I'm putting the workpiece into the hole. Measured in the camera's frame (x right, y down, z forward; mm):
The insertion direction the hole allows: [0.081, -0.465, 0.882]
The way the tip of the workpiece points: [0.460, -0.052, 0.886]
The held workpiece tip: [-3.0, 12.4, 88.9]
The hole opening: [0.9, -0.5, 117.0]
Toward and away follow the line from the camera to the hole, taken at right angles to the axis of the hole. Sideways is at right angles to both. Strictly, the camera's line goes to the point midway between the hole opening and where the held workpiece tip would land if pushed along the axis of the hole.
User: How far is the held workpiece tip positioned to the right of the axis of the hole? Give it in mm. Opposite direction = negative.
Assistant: -2
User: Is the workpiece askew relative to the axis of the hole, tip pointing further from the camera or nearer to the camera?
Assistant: Further
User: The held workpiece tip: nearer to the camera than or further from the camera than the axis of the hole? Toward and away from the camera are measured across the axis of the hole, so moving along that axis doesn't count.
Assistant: Nearer
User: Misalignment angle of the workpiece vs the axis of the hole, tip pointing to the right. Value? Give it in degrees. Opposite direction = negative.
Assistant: 26
